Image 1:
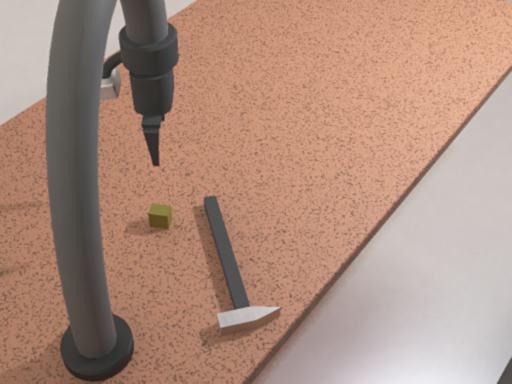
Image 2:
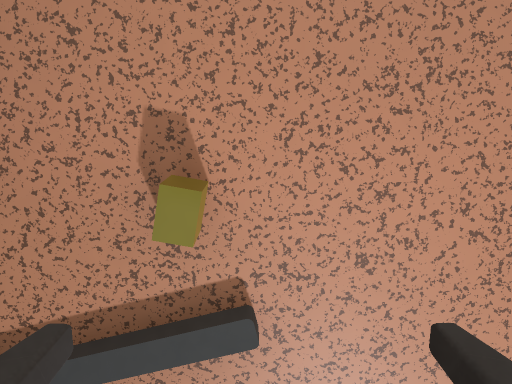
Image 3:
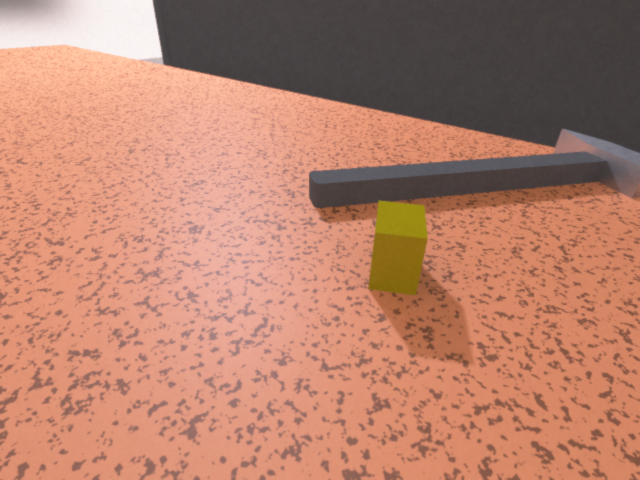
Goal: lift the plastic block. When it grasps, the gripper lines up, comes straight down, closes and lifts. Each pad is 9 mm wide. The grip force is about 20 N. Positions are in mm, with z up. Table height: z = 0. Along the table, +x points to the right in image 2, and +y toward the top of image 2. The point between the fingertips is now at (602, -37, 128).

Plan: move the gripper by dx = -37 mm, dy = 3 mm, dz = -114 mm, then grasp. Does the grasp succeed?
Yes

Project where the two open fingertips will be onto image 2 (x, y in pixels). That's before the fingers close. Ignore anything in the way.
(98, 211) and (264, 211)

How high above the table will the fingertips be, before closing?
15 mm

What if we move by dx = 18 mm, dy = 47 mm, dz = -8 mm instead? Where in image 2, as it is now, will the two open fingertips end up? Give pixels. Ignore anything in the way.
(145, 144) and (507, 145)

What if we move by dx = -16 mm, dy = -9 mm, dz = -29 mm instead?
(65, 312) and (337, 311)

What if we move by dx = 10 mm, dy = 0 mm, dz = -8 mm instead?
(126, 319) and (455, 319)

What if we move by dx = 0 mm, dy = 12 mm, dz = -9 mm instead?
(83, 277) and (418, 277)
